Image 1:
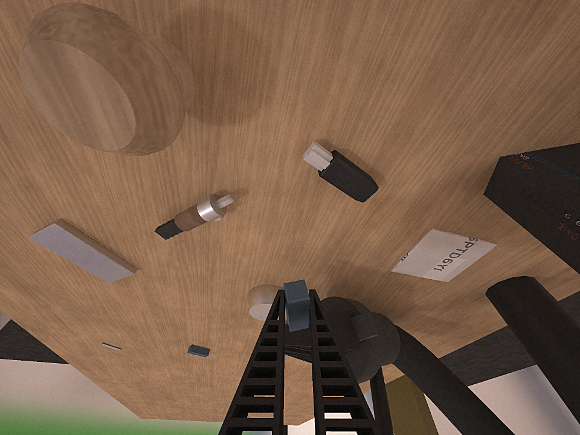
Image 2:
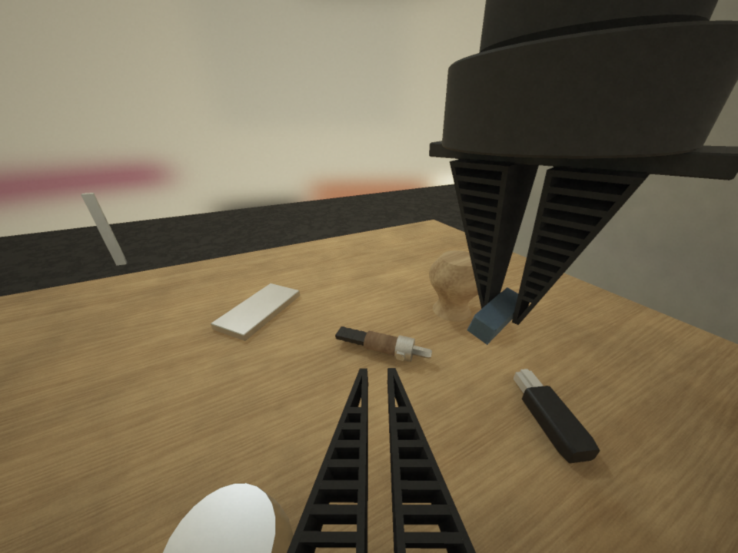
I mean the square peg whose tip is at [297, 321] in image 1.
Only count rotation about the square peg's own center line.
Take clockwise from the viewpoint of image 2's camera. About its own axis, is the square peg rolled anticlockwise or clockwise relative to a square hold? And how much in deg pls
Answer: Clockwise, 12 degrees
